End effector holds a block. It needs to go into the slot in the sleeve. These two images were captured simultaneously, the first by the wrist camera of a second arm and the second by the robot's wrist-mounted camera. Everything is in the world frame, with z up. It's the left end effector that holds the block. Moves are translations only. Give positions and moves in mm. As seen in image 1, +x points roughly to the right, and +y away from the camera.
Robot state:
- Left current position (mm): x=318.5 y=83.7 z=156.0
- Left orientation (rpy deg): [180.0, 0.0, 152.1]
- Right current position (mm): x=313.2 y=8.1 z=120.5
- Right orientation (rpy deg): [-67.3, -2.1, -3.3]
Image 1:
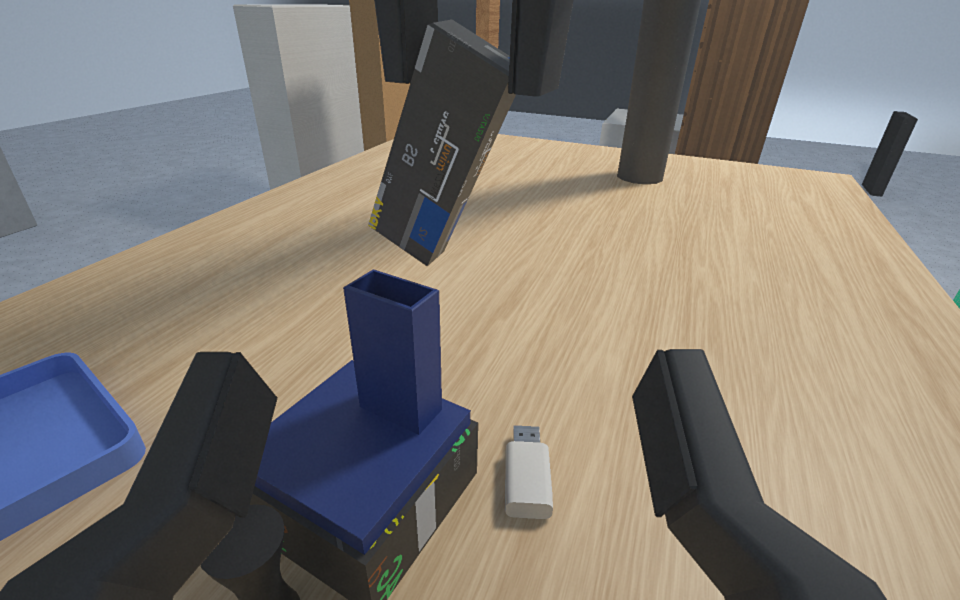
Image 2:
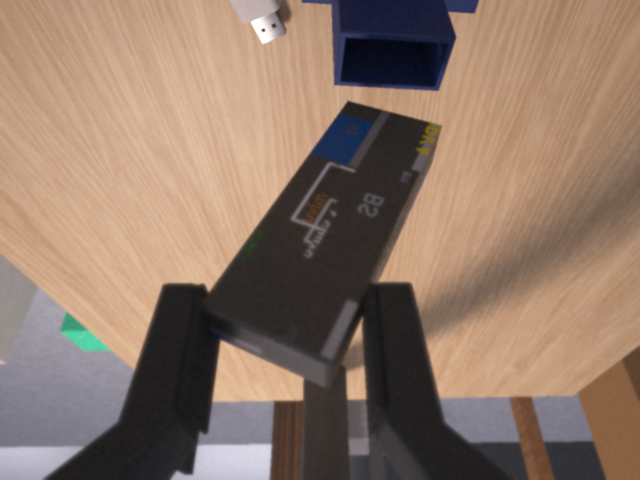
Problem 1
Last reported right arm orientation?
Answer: [-67.3, -2.1, -3.3]

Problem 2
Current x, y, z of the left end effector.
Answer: x=318.5 y=83.7 z=156.0
